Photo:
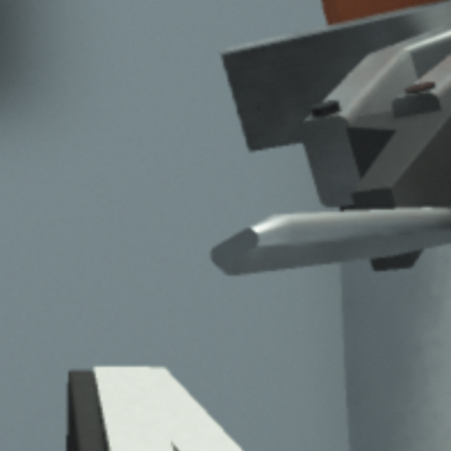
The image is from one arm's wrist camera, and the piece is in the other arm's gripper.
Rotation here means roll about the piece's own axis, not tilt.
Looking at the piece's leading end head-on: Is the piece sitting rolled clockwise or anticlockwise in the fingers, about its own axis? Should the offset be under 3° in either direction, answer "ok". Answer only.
Anticlockwise
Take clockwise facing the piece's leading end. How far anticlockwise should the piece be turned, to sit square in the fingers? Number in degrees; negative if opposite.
-20
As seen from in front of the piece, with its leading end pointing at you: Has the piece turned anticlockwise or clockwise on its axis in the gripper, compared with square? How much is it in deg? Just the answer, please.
Anticlockwise, 20°
